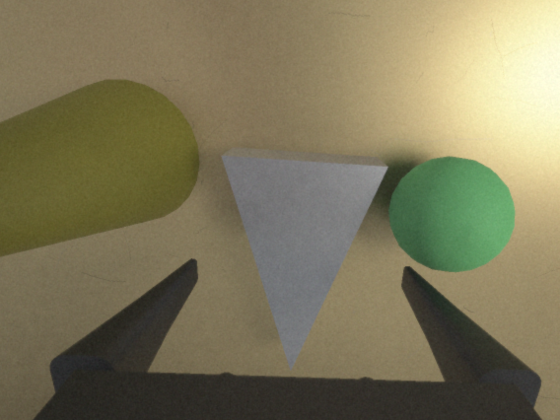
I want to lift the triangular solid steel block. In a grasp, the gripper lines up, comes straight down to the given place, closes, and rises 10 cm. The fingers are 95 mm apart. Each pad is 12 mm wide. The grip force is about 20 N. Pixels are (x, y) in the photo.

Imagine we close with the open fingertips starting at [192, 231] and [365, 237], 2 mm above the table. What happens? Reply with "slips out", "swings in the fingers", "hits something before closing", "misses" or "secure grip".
secure grip
